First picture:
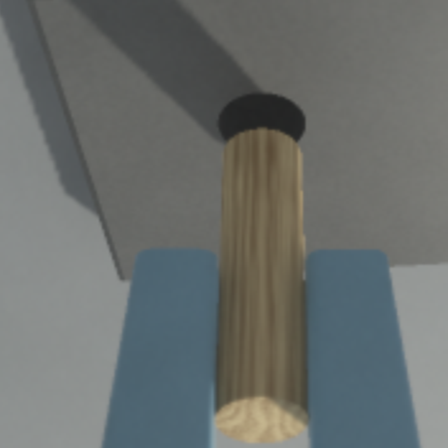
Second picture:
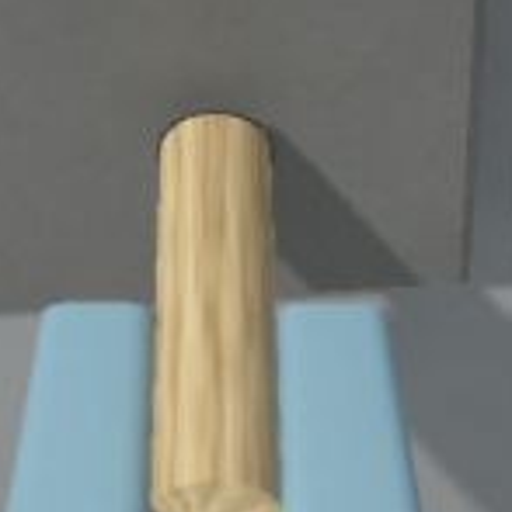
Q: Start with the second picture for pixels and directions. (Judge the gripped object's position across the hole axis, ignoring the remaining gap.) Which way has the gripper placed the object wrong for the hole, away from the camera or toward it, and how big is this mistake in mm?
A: Toward the camera, 2.8 mm.
